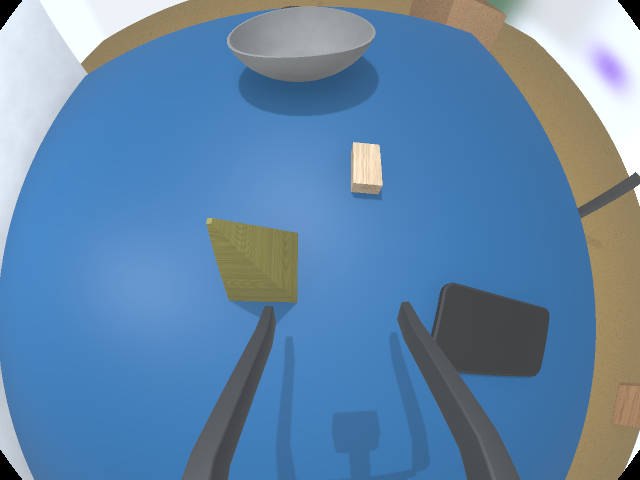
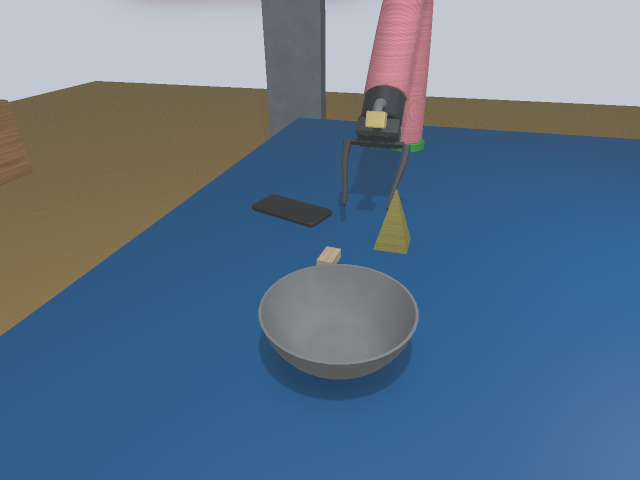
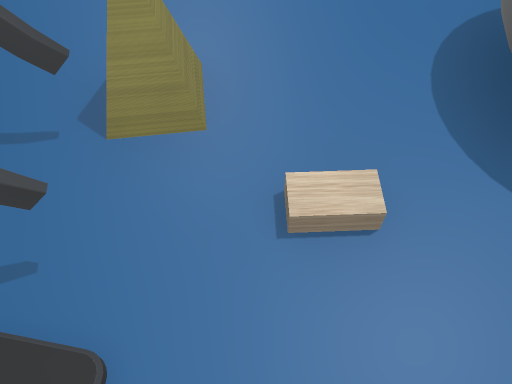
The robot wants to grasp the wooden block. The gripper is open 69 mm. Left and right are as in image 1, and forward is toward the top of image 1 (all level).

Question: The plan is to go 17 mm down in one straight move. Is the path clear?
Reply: Yes
